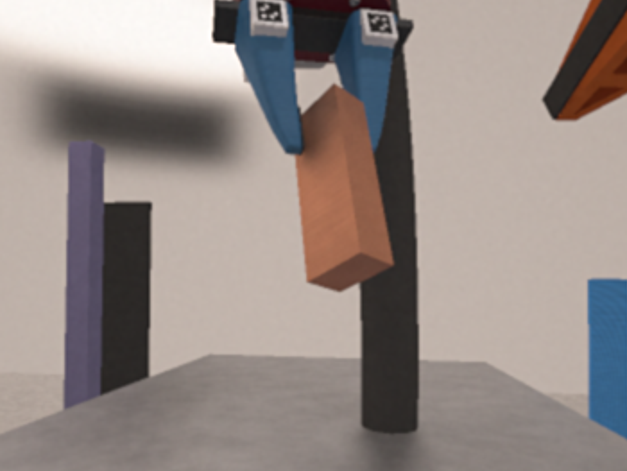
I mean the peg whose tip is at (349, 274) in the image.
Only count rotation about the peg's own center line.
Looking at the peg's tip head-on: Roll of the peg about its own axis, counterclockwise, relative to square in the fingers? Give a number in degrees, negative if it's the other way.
-29
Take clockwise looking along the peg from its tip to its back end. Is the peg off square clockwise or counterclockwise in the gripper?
clockwise
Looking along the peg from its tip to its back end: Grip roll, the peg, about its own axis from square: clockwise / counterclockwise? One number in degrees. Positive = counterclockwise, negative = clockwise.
-29
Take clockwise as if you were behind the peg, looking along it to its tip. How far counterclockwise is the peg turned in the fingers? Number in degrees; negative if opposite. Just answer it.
+29
